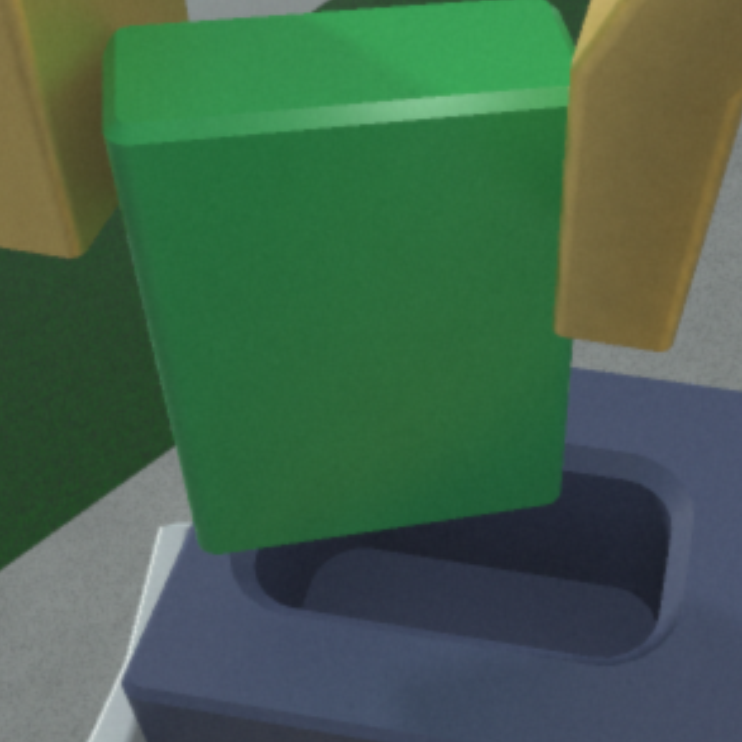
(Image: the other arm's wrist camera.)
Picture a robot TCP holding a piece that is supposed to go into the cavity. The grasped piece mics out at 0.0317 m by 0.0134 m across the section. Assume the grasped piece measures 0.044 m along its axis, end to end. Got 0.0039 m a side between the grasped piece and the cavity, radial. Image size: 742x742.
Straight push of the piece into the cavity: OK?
Not yet. Tilt the piece's rear end 2 degrees left, pivoting on its leading end. Twist it 23 degrees clockwise, as seen from its rear end. Shift the piece 7.9 mm right. Then guide it straight in.
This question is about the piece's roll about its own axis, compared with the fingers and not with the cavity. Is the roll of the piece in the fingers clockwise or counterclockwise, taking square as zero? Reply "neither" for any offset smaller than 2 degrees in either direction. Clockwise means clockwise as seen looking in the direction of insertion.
Counterclockwise
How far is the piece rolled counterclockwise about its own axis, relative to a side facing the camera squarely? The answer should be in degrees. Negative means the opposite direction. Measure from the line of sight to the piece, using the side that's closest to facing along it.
+5
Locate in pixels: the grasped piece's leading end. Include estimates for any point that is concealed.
x=376, y=477
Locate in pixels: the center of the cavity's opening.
x=466, y=529
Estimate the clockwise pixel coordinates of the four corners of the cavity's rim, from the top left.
x=303, y=419, x=679, y=475, x=653, y=655, x=234, y=587
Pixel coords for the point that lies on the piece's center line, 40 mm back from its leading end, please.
x=350, y=101
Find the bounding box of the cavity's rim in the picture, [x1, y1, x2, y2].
[234, 419, 679, 655]
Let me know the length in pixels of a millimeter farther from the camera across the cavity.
8.3
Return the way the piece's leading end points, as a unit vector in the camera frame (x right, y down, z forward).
[-0.06, 0.70, 0.71]
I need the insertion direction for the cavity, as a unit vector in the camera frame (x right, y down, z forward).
[-0.02, 0.68, 0.74]
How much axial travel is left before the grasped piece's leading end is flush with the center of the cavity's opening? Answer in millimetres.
10.7 mm
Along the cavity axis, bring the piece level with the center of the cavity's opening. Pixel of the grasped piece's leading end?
x=385, y=547
